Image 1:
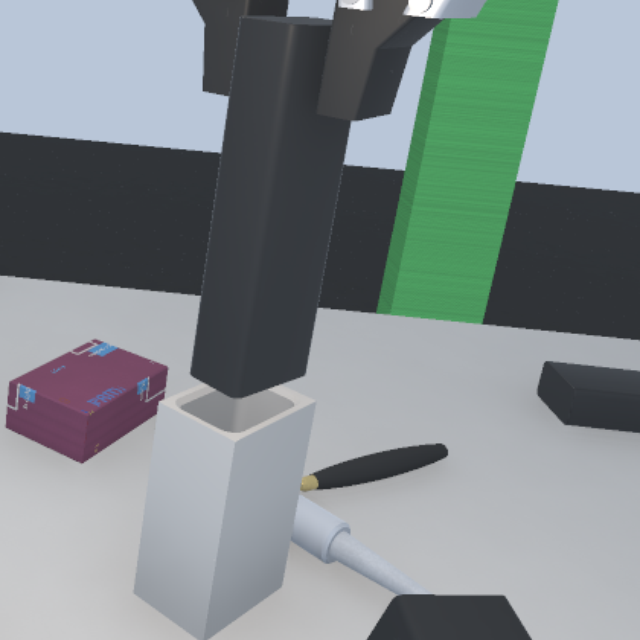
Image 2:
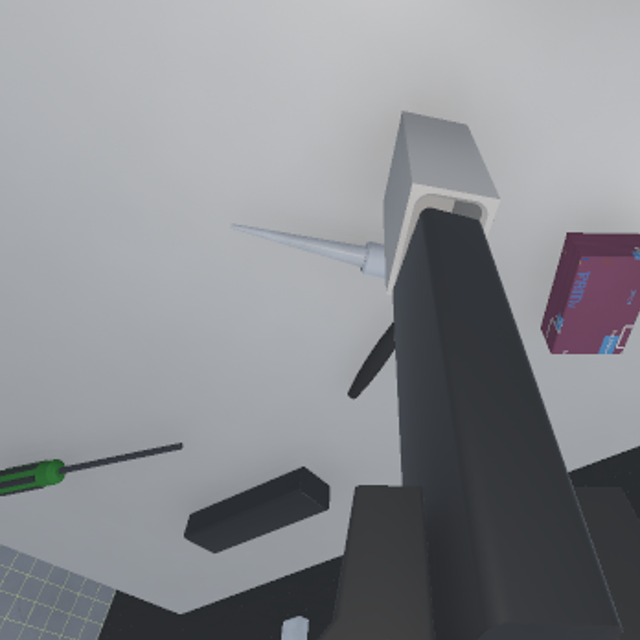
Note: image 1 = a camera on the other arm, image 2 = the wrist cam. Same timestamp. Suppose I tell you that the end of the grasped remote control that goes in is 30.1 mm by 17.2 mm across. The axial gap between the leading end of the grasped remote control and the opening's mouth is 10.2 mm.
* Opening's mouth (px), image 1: (238, 401)
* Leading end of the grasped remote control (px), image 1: (248, 374)
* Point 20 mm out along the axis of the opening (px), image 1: (249, 334)
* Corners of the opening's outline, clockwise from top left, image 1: (175, 403), (244, 373), (299, 399), (232, 432)
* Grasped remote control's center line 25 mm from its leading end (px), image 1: (262, 286)
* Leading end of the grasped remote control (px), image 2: (435, 260)
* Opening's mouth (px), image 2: (439, 249)
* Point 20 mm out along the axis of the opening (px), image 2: (448, 290)
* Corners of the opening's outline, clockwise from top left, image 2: (421, 196), (485, 207), (455, 295), (398, 287)
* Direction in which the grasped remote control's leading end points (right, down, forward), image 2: [-0.07, -0.61, 0.79]
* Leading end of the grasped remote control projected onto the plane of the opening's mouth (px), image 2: (431, 240)
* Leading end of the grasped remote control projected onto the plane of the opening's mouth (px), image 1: (242, 408)
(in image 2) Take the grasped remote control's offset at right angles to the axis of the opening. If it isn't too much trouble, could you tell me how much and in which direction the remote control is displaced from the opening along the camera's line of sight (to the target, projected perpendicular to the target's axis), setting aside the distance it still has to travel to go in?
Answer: 3.5 mm toward the camera
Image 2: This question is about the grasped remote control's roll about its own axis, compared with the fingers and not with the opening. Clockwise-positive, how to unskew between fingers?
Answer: -10°
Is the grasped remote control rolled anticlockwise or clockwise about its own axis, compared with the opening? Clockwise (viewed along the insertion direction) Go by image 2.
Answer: Clockwise
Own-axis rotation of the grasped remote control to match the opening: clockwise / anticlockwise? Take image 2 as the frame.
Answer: Anticlockwise
